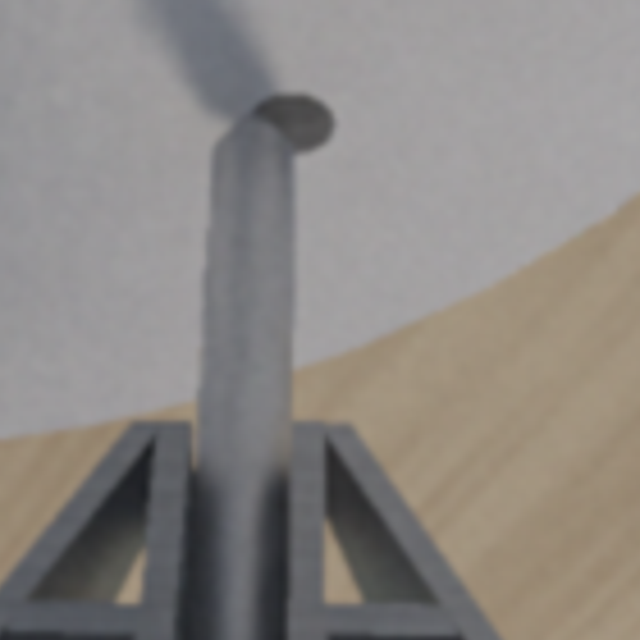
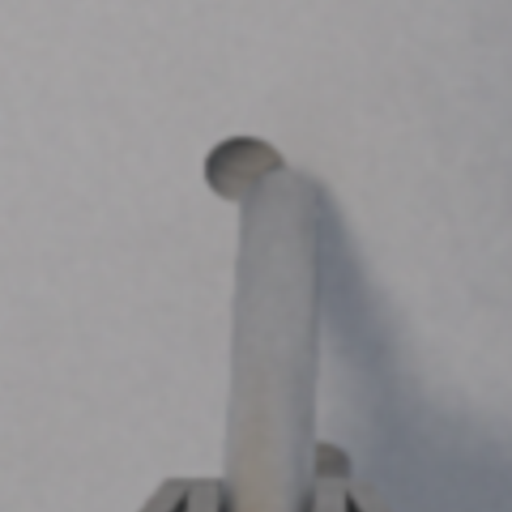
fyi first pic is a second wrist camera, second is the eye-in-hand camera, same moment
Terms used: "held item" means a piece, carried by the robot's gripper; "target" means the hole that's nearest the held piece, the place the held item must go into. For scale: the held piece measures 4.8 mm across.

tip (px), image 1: (254, 125)
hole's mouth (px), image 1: (291, 124)
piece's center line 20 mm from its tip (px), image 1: (245, 379)
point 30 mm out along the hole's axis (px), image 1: (286, 561)
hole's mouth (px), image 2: (245, 170)
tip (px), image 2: (280, 174)
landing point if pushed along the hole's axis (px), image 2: (280, 172)
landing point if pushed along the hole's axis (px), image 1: (254, 122)

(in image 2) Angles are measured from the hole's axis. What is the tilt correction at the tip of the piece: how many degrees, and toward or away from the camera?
5° away from the camera

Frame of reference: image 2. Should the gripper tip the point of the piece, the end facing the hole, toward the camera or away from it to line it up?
Away from it
